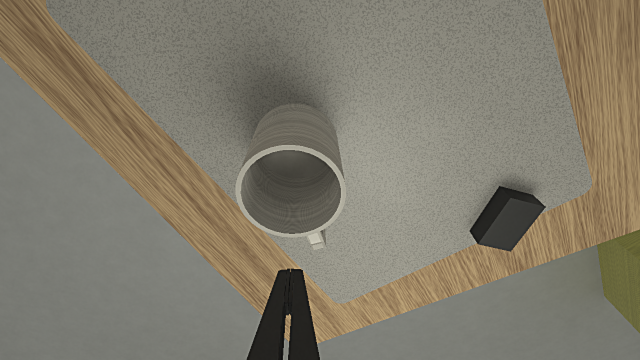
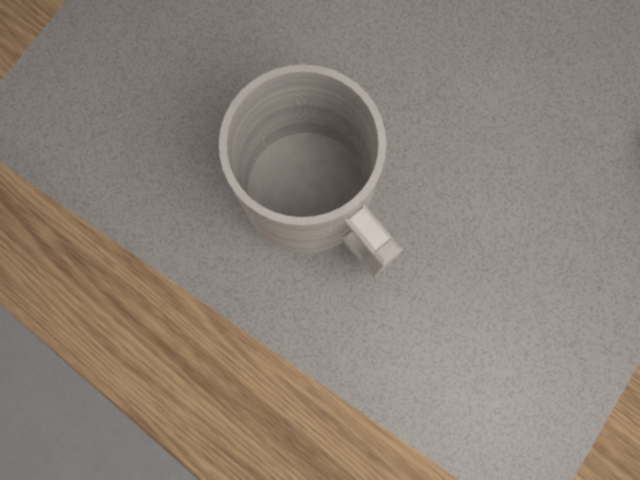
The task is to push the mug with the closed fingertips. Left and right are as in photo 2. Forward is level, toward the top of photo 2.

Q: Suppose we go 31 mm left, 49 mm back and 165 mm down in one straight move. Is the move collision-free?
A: No.
